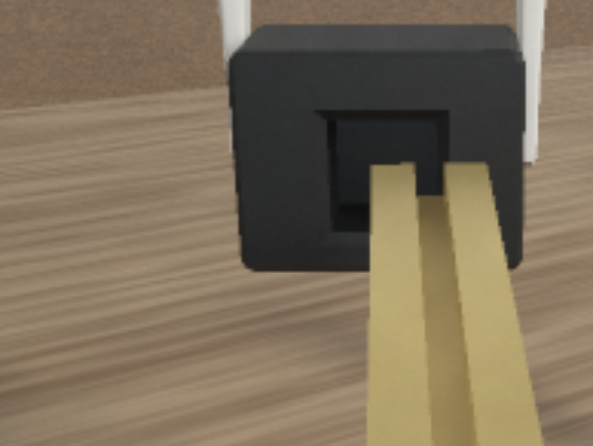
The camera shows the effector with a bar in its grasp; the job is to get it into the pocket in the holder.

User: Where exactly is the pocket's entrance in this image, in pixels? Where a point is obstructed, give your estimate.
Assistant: (382, 179)
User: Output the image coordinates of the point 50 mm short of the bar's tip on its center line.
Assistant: (442, 369)
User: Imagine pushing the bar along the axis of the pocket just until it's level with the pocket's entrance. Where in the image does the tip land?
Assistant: (430, 196)
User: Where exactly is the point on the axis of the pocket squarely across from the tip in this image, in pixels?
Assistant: (378, 202)
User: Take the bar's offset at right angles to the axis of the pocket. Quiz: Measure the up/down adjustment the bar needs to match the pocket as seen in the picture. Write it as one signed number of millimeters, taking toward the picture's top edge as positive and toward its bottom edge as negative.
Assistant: +2.4 mm
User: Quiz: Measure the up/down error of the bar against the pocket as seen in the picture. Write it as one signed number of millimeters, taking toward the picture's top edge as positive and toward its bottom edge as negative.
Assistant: -2.4 mm
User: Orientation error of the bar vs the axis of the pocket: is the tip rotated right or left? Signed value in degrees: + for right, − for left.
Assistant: -2
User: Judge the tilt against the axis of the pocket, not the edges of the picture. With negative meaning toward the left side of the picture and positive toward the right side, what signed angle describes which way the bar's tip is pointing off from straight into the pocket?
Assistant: -2°
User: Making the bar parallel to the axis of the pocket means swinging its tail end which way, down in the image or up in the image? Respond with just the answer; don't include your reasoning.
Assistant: Up
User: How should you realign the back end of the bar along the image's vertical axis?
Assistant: Tilt it up
